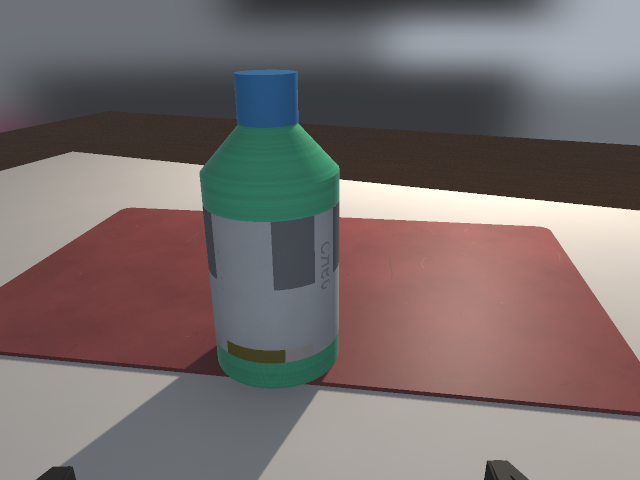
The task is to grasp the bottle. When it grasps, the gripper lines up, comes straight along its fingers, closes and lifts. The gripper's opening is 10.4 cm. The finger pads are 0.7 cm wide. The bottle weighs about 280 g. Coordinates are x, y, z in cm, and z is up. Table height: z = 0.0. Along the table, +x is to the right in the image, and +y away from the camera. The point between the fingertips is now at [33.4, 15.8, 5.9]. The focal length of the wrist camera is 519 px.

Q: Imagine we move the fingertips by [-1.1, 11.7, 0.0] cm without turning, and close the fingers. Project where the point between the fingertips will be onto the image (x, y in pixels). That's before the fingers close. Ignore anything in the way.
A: [274, 272]

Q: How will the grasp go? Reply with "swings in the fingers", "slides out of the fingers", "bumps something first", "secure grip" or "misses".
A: slides out of the fingers
